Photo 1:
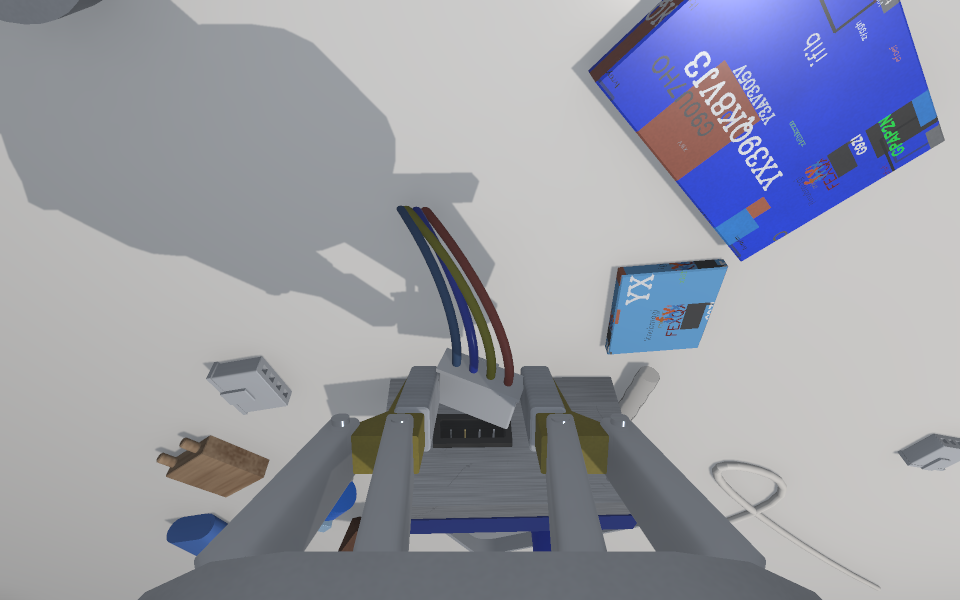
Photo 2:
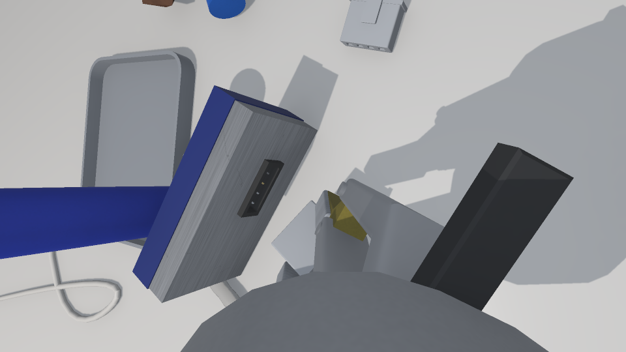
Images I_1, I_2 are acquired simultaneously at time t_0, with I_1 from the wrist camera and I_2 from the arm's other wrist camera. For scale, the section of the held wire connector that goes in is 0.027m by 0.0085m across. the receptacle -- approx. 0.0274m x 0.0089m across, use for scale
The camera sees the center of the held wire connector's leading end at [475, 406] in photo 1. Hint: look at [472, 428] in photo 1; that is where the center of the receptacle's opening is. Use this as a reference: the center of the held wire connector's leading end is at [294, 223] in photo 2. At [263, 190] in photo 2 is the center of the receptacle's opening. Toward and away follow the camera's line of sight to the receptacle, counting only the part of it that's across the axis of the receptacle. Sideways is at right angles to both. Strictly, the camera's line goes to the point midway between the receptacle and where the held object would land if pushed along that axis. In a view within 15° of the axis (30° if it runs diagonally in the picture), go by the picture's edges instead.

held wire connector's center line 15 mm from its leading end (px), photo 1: [479, 384]
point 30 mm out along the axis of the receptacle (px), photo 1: [474, 384]
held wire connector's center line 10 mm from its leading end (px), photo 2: [308, 238]
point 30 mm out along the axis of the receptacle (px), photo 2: [306, 224]
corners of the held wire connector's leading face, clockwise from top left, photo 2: [311, 199], [316, 205], [277, 247], [270, 243]
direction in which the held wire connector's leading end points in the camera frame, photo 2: [-0.66, -0.57, 0.48]
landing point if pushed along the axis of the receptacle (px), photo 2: [253, 191]
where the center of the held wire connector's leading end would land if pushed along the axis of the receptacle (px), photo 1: [474, 445]
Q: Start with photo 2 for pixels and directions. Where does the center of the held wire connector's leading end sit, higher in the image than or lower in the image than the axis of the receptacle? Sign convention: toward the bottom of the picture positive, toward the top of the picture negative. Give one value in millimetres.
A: 3.4
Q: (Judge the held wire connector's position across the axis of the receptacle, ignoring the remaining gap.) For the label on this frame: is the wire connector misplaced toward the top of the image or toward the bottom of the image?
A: Bottom
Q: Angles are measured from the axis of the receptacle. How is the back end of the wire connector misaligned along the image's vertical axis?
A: Tilted down
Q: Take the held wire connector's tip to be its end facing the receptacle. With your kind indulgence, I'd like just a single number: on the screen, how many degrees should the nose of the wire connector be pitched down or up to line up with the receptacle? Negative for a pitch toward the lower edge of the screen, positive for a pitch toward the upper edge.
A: -6°
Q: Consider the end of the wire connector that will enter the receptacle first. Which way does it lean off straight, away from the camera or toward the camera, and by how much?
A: Away from the camera, 4°
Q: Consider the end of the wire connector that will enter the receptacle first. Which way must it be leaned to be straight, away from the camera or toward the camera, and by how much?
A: Toward the camera, 4°
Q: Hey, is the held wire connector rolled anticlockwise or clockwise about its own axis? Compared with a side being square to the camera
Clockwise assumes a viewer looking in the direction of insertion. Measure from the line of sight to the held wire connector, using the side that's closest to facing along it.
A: anticlockwise
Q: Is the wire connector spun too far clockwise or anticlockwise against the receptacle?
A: clockwise
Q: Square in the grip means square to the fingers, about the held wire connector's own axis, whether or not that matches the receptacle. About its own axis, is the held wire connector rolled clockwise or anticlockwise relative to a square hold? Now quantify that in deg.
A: 20° clockwise
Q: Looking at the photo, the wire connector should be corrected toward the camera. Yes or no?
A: No
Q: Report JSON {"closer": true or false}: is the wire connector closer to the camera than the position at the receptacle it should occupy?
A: {"closer": true}
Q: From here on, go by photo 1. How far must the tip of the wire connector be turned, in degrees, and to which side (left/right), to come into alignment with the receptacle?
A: 4 degrees, right
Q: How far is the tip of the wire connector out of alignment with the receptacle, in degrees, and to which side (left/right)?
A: 4 degrees, left
